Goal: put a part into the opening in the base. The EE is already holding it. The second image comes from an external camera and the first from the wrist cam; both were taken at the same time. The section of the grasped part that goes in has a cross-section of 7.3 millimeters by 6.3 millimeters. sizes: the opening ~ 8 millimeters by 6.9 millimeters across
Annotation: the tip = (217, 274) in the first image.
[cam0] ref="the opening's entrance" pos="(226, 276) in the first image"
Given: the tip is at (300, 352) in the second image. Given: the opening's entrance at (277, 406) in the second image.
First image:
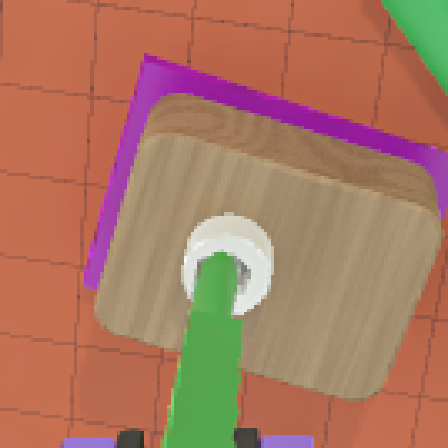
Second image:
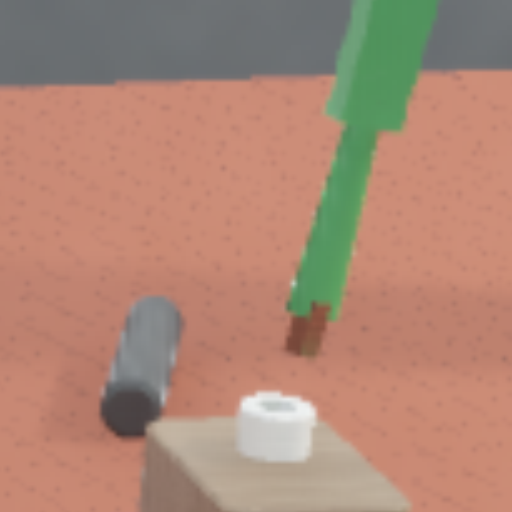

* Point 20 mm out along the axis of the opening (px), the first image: (218, 337)
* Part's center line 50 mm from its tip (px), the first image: (202, 390)
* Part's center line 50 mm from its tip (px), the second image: (375, 76)
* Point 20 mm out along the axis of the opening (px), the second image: (289, 298)
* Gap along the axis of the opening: 9.2 mm
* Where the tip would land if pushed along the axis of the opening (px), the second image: (294, 401)
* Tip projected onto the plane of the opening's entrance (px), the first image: (221, 248)
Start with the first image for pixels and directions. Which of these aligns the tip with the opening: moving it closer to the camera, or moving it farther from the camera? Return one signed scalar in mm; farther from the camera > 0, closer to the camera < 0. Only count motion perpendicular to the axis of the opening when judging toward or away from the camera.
4.5
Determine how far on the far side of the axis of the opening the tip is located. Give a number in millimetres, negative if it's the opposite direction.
-4.5
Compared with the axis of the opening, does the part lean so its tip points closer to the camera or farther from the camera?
Farther
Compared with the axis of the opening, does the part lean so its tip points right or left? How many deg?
0 degrees
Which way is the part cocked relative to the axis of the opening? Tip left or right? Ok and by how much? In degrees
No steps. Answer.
0 degrees
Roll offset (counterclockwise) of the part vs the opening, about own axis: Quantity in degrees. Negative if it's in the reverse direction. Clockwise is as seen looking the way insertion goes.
5
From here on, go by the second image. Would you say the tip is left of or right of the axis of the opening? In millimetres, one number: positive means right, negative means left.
3.1
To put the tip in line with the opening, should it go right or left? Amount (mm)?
Left, 3.1 mm
